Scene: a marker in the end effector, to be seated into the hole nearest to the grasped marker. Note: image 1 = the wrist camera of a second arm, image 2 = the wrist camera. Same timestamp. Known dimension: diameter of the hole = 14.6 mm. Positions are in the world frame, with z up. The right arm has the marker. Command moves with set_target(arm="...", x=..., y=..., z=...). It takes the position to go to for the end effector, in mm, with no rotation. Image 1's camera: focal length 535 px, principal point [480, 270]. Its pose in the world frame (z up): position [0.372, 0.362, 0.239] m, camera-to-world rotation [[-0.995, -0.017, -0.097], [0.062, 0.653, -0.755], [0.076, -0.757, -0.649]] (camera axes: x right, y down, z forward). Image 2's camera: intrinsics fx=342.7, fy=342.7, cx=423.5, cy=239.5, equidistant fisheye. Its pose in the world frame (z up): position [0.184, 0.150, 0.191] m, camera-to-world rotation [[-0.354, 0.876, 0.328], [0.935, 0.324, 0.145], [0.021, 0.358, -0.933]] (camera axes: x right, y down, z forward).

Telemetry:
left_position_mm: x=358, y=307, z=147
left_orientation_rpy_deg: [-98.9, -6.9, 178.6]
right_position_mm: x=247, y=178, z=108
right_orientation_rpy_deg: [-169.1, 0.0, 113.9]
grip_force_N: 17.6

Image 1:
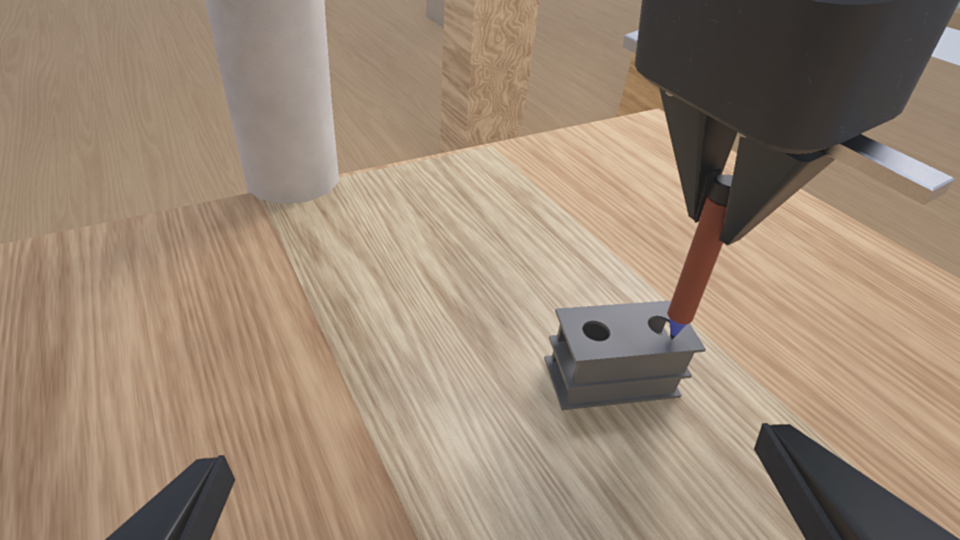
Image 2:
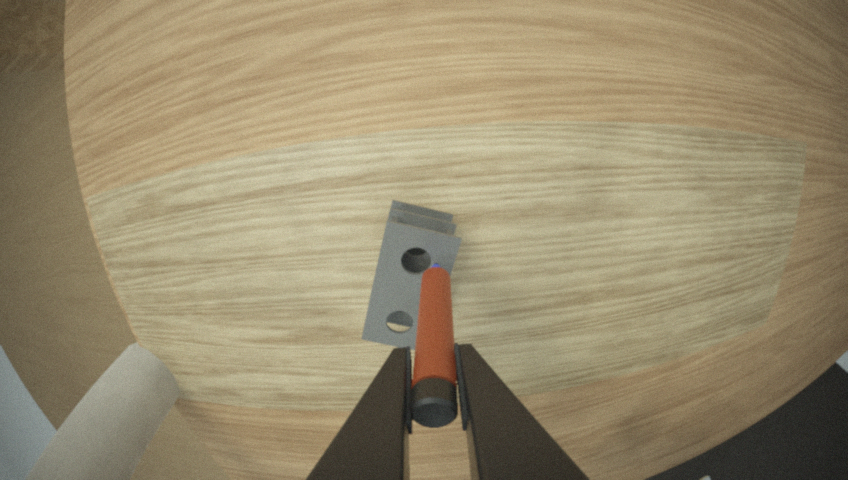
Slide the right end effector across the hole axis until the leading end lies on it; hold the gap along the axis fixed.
set_target(arm="right", x=249, y=169, z=108)
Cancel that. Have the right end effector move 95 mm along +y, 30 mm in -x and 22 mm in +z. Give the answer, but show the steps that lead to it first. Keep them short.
Now at x=247, y=178, z=108
Move by x=-30, y=95, z=22
x: 247 - 30 = 217
y: 178 + 95 = 273
z: 108 + 22 = 130
Answer: set_target(arm="right", x=217, y=273, z=130)
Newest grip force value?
17.6 N
